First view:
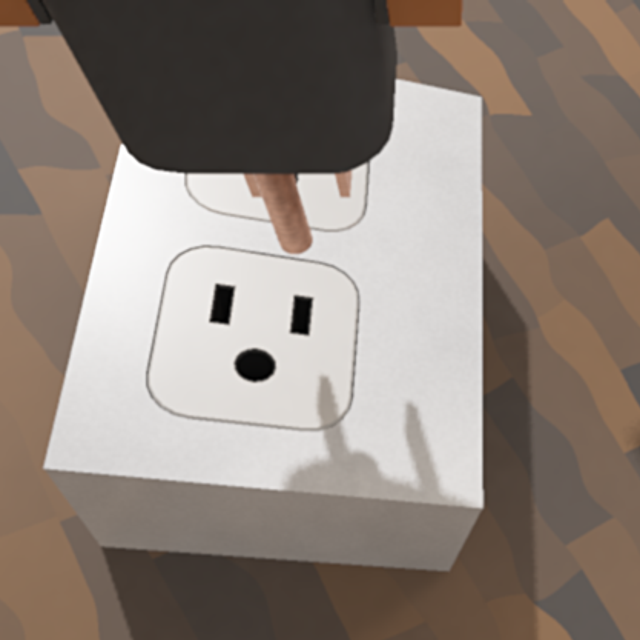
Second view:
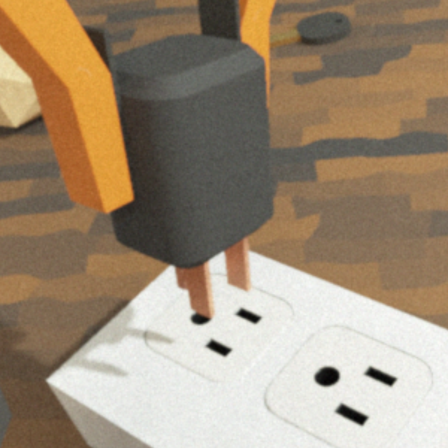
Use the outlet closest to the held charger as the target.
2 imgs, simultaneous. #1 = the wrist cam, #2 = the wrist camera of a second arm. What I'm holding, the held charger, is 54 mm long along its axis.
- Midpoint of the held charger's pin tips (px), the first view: [300, 210]
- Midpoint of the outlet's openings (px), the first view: [259, 335]
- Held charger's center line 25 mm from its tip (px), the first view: [245, 35]
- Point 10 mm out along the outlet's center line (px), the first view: [254, 293]
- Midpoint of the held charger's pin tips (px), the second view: [205, 293]
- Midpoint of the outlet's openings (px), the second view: [218, 324]
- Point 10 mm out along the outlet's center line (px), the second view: [209, 297]
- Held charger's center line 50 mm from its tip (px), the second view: [177, 75]
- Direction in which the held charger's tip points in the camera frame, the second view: [0.04, 0.80, 0.60]
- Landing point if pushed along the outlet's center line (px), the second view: [223, 350]
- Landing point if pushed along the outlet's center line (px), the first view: [302, 305]
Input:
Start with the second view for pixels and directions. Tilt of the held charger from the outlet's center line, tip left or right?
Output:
Left
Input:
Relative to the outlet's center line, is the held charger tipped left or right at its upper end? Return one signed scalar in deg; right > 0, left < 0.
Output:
8.8
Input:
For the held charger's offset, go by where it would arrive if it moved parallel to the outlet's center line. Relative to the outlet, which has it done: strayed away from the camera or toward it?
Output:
toward
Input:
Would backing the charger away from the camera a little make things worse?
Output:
No
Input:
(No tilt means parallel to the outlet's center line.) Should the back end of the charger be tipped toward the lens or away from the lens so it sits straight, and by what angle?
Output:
Toward the lens, 9.6°
